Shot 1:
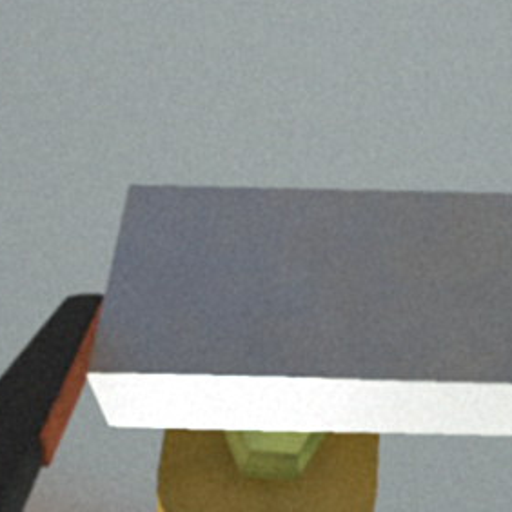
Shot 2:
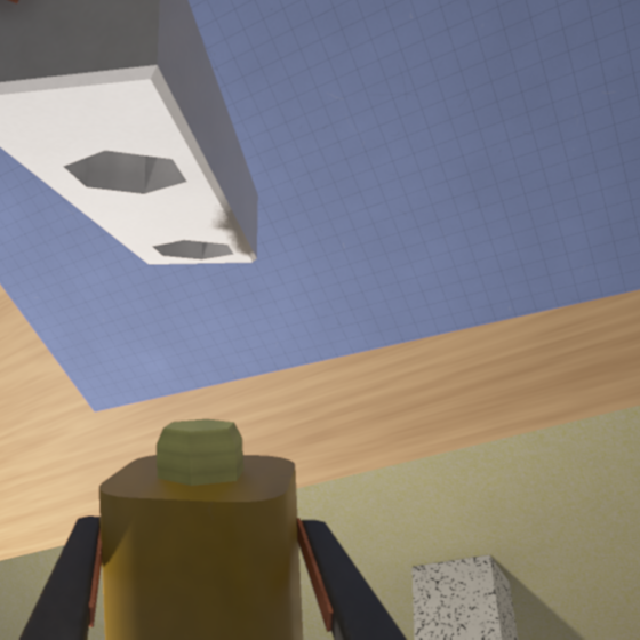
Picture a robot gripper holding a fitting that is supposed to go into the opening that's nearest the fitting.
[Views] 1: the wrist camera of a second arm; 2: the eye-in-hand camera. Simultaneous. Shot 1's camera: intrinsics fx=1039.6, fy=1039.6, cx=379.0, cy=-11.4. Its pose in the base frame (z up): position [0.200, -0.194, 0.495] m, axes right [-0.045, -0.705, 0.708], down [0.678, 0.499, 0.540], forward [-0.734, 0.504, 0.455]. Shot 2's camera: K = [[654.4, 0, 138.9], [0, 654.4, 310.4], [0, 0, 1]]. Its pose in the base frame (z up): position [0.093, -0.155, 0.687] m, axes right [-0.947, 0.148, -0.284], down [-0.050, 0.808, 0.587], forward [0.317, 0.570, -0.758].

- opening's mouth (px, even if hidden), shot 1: [229, 325]
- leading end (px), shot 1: [278, 410]
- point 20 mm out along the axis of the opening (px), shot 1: [242, 386]
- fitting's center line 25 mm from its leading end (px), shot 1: [267, 459]
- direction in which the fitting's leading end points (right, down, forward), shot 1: [0.15, -0.65, -0.74]
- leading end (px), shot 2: [199, 424]
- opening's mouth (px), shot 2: [193, 250]
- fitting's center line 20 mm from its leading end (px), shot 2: [203, 525]
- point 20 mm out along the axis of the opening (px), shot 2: [190, 343]
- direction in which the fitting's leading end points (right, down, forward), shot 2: [-0.04, -1.00, 0.01]
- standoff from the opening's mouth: 3.65 cm
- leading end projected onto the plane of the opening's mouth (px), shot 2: [204, 245]
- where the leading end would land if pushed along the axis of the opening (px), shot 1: [261, 304]
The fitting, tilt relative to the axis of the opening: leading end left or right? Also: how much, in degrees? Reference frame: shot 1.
7.6 deg right
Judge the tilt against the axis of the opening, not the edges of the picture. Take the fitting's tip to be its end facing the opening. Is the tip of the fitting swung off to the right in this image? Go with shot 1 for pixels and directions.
Yes.
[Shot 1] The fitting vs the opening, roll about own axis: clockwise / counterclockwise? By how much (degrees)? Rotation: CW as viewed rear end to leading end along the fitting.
1.0 deg counterclockwise
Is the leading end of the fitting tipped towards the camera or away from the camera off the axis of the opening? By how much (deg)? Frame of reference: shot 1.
4.9 deg towards
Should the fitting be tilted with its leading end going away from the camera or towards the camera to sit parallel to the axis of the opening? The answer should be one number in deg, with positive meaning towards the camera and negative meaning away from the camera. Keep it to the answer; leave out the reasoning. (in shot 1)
-4.9
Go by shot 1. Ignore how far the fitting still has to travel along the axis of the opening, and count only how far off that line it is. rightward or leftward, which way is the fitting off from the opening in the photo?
rightward
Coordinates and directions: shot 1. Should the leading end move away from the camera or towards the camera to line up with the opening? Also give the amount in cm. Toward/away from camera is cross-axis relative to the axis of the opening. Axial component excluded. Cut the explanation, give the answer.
0.19 cm towards
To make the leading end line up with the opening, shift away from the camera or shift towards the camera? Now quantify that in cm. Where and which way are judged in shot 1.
0.19 cm towards
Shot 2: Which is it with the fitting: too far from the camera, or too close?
Too close to the camera, 4.7 mm.
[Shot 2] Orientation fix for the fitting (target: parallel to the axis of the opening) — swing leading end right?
yes
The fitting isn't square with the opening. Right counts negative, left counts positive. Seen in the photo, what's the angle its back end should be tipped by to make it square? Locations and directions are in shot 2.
4.3°
